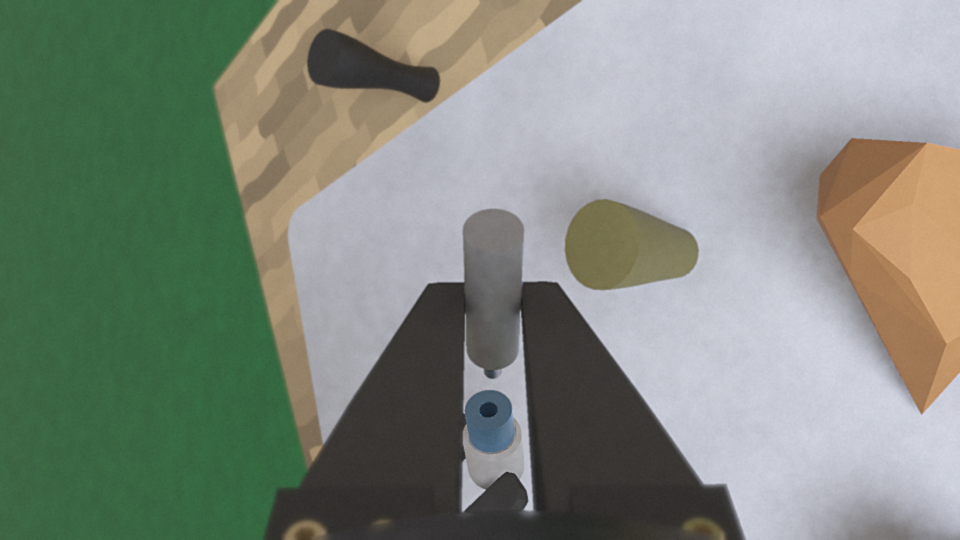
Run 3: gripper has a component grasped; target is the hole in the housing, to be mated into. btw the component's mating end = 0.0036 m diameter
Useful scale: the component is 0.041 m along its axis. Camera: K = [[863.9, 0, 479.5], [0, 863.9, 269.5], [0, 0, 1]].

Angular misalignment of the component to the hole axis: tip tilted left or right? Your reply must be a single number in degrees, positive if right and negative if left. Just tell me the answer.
-4

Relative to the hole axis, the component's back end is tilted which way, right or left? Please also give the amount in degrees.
4° right

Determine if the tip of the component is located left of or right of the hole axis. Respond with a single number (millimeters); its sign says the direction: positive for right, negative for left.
2

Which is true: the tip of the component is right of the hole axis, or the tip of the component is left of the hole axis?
right

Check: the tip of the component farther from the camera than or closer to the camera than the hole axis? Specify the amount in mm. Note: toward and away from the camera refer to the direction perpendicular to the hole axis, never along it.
1 mm farther

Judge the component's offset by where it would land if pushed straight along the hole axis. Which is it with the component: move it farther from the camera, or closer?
Move it closer to the camera, 1 mm.

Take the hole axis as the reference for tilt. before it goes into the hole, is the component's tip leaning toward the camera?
no

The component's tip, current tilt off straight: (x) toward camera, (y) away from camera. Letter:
y
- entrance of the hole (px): [488, 409]
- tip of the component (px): [492, 372]
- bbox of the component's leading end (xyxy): [483, 364, 501, 379]
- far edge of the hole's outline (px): [487, 401]
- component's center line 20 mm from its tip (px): [492, 309]
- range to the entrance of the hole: 18.7 cm
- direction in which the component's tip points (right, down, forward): [0.01, 0.67, 0.74]
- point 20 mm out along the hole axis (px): [480, 351]
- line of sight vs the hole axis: 35°
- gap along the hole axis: 12 mm
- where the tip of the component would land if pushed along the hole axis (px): [496, 405]
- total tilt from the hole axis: 5°
